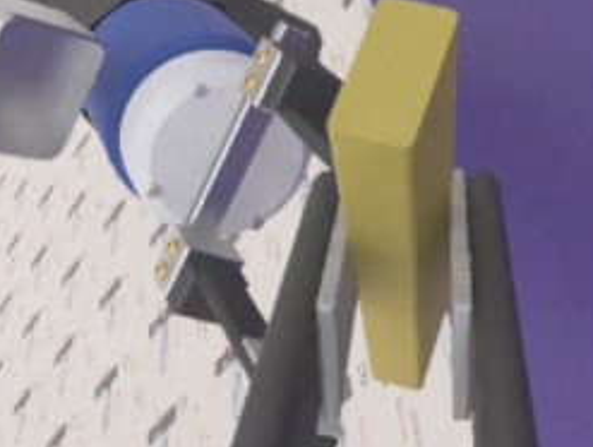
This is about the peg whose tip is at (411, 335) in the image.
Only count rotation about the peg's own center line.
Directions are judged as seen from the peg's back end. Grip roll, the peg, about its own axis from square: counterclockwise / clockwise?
clockwise

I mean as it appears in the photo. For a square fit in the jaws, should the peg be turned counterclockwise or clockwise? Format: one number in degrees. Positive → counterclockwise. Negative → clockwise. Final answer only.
16

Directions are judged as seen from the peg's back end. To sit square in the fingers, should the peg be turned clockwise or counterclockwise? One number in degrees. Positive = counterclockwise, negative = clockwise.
16

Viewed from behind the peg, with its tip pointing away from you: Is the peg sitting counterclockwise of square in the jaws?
no

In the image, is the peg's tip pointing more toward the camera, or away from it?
away
